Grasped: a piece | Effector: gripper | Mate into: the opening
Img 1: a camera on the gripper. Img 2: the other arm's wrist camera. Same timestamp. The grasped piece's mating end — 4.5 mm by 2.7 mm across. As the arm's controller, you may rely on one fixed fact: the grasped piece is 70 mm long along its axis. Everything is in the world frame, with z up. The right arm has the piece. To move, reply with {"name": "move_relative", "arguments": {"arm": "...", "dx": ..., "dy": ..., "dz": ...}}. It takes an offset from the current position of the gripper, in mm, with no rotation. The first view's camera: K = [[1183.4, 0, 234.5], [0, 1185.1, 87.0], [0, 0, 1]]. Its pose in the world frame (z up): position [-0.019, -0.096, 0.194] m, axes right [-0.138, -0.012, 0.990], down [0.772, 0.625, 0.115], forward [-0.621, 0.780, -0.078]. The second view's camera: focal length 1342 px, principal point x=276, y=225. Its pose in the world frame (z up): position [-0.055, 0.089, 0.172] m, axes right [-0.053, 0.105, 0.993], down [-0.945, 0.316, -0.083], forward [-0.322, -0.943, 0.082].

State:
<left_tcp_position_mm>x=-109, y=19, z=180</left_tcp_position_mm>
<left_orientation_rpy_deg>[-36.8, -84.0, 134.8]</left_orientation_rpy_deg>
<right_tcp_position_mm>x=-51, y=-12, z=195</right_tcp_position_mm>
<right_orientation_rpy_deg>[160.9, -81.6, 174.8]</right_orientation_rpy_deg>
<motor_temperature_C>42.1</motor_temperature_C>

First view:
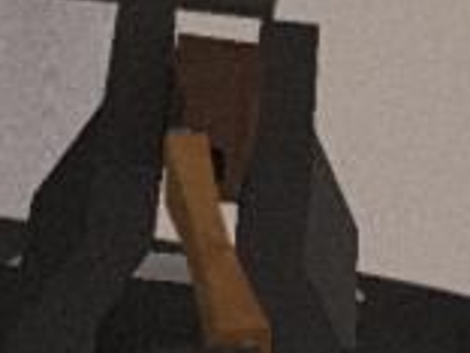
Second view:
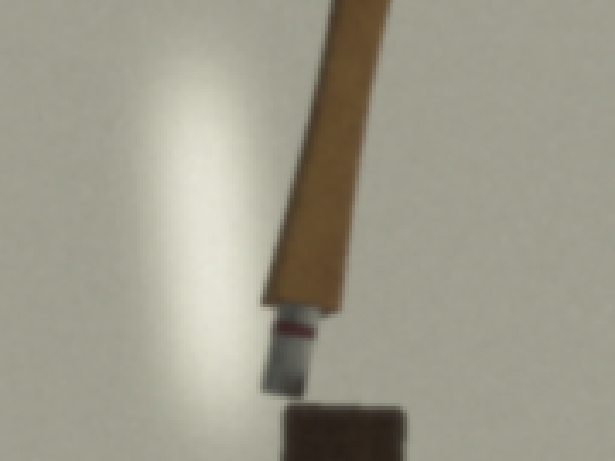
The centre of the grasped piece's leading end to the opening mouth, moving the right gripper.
{"name": "move_relative", "arguments": {"arm": "right", "dx": 0, "dy": 3, "dz": 4}}
